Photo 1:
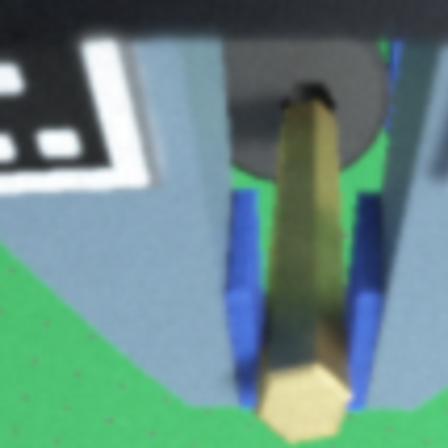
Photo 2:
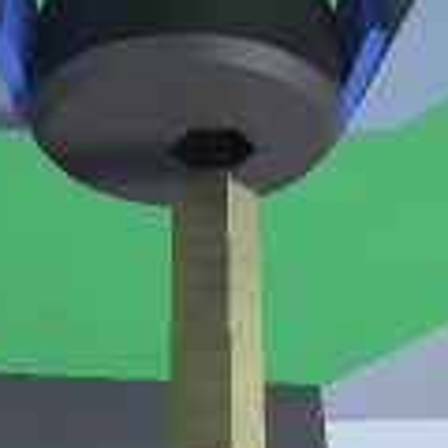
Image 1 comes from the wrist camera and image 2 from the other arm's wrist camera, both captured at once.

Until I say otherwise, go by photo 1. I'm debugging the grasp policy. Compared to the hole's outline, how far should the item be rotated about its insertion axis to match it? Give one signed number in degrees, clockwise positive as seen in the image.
14°
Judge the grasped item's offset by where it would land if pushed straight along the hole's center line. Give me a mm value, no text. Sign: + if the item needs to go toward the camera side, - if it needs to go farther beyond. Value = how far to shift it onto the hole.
2.1
